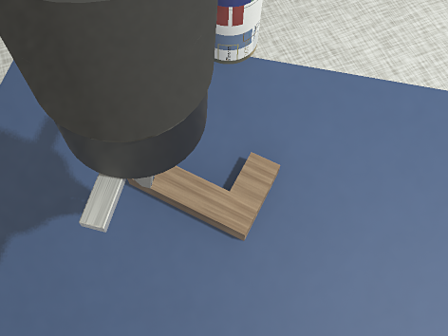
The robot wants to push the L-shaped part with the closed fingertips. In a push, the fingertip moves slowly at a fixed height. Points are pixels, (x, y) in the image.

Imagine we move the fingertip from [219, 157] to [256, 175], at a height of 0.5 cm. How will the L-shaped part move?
It slides, and turns clockwise by about 15° (seen from above).

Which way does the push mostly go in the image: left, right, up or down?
right
